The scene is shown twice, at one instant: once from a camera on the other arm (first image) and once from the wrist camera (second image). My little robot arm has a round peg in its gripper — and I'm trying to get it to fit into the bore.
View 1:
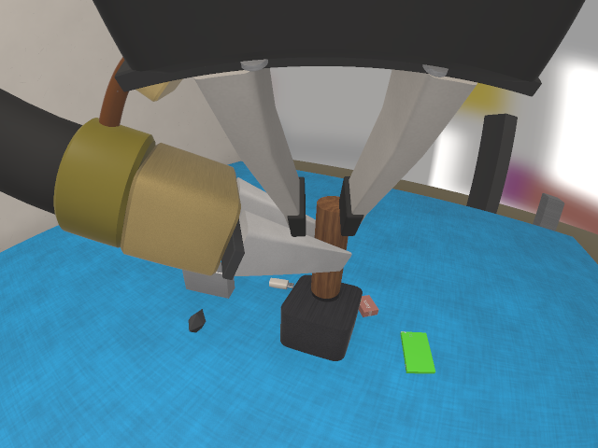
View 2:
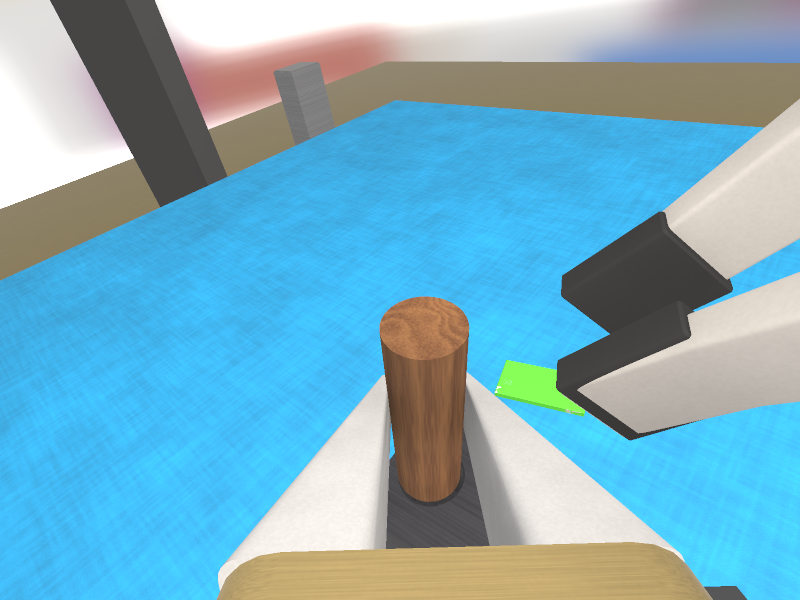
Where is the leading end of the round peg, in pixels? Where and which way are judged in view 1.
(325, 288)
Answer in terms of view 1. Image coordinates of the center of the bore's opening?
(326, 291)
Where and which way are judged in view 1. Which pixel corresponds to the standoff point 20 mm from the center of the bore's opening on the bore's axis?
(328, 274)
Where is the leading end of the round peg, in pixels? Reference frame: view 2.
(428, 470)
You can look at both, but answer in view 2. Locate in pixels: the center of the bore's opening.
(431, 473)
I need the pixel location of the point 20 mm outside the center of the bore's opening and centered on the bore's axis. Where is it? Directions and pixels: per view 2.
(425, 446)
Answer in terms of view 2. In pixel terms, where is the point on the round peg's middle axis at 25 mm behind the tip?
(427, 438)
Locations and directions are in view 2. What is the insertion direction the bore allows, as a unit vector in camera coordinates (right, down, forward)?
[0.15, 0.78, 0.61]
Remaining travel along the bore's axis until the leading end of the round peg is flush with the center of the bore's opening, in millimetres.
3.9 mm
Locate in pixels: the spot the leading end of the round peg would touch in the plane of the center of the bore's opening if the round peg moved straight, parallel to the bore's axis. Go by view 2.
(430, 475)
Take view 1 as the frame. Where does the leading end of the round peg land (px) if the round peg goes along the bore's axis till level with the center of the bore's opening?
(325, 291)
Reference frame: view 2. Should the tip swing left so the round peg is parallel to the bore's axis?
no
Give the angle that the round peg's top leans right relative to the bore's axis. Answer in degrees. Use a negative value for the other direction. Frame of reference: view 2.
5
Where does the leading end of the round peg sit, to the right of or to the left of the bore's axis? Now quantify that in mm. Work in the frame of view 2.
left, 0.7 mm
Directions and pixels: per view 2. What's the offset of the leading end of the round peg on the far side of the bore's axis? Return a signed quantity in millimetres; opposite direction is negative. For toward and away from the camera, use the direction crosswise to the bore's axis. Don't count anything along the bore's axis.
-0.7
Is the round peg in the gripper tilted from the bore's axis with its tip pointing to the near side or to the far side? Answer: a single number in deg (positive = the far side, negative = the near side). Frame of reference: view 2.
4
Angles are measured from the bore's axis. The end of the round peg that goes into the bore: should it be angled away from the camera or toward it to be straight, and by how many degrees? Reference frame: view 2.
Toward the camera, 4°
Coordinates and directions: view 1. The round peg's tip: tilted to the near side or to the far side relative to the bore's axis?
far side
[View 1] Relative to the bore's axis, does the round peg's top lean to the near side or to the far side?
near side
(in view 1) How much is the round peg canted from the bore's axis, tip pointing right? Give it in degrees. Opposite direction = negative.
1
